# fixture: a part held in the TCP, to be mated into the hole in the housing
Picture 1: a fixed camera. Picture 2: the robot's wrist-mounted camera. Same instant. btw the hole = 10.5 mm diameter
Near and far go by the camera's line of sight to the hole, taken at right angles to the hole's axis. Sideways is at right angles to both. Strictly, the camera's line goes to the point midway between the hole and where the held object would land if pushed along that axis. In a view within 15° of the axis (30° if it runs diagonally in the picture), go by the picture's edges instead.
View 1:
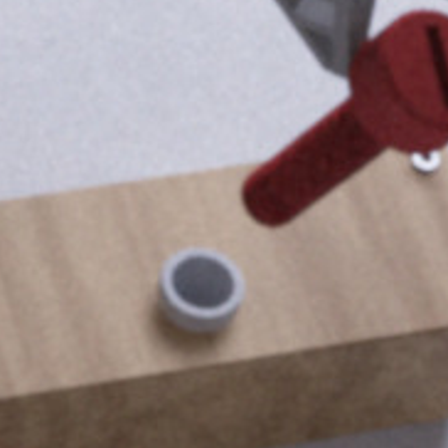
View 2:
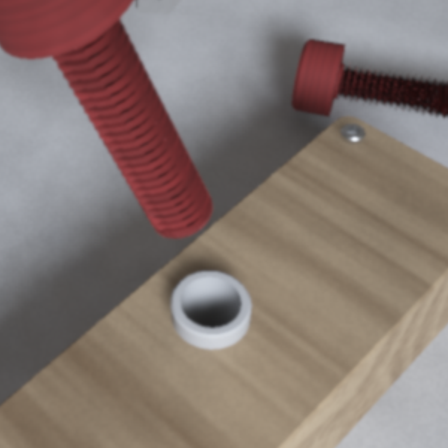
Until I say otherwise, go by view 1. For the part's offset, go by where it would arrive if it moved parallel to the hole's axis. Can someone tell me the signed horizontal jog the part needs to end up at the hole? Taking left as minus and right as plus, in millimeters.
-5 mm

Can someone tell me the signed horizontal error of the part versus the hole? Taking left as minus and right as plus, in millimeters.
+5 mm

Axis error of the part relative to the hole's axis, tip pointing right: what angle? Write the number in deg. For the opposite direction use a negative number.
-19

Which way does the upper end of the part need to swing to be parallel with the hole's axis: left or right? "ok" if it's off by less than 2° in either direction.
Left

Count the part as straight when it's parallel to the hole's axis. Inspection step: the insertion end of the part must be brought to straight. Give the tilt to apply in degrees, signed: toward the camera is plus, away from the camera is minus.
5°

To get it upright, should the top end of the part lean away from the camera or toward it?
away
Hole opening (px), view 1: (202, 282)
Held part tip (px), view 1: (266, 200)
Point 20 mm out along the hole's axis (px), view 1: (227, 212)
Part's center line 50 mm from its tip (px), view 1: (438, 69)
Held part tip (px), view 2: (182, 213)
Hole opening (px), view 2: (210, 302)
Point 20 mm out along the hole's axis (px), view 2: (214, 230)
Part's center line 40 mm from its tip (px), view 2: (70, 10)
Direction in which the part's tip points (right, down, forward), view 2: [0.42, 0.64, 0.65]
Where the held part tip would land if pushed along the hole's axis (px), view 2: (182, 308)
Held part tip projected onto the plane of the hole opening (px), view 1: (233, 291)

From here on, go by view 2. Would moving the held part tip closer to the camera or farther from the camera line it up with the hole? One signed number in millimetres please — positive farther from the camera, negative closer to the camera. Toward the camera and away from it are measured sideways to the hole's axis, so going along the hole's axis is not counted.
2

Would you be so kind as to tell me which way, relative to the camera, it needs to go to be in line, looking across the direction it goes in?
Away from the camera

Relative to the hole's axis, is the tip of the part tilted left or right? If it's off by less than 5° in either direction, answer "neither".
Right

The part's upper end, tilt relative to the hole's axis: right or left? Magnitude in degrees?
Left, 19°
